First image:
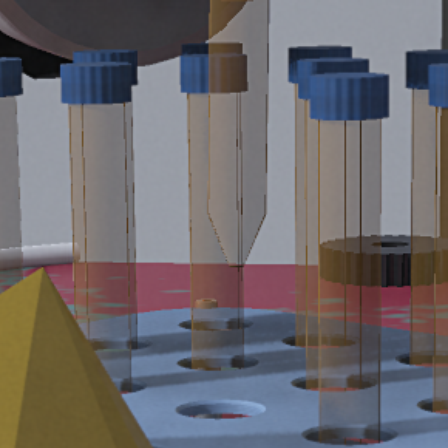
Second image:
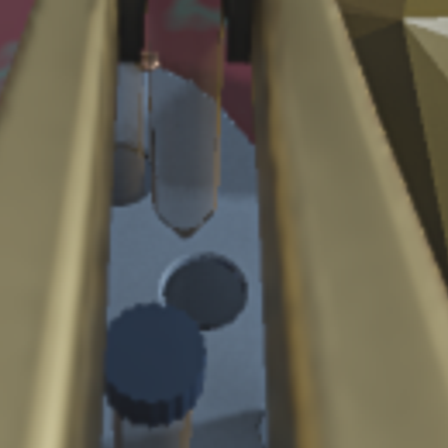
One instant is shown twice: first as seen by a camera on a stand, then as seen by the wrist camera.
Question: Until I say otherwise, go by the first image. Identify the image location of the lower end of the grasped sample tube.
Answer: (236, 266)
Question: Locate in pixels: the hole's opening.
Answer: (220, 409)
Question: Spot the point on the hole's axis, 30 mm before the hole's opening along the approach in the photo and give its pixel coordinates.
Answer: (217, 202)
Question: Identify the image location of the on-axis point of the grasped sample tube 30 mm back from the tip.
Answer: (238, 55)
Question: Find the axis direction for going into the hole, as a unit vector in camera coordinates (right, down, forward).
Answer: [0.02, 0.97, 0.24]
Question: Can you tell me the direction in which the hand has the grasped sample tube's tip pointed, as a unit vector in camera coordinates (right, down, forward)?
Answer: [-0.01, 0.97, 0.23]
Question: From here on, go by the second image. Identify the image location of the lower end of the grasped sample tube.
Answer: (184, 232)
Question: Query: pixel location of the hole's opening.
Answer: (203, 290)
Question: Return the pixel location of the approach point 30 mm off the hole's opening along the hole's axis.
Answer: (212, 171)
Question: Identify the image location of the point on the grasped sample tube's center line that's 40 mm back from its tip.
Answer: (184, 31)
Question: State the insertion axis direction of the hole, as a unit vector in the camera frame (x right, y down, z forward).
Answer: [-0.03, 0.71, 0.71]
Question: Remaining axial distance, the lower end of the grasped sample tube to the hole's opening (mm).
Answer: 20.3 mm
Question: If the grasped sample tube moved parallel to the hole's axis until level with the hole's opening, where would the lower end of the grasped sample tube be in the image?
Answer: (181, 308)
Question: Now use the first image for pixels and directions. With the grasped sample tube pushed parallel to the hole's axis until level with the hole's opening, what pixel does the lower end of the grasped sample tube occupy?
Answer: (238, 403)
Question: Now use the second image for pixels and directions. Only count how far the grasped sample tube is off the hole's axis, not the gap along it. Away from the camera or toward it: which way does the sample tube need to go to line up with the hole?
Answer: away
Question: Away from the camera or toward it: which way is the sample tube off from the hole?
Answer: toward
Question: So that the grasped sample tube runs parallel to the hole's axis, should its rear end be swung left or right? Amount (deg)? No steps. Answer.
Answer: Right, 1°
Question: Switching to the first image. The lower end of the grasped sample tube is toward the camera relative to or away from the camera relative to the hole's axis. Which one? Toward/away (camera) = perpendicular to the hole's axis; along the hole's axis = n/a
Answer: Away
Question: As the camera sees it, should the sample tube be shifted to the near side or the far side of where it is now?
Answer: the near side
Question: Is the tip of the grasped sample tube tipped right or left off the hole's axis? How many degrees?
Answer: Left, 1°
